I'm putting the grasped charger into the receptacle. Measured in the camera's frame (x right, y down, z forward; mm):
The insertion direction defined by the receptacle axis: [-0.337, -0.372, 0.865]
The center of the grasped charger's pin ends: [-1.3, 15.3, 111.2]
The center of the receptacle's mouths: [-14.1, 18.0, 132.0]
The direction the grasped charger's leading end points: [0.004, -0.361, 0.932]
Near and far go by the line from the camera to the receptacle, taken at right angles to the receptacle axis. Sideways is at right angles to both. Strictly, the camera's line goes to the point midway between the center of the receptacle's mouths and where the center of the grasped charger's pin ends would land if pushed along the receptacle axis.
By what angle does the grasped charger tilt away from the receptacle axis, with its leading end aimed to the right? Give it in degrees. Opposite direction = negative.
17
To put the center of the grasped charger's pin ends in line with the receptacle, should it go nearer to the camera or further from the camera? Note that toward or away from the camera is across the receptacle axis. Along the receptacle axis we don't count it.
further
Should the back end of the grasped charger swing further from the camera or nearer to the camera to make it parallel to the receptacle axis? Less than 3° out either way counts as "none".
further
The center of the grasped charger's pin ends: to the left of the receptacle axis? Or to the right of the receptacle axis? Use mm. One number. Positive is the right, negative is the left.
9.8
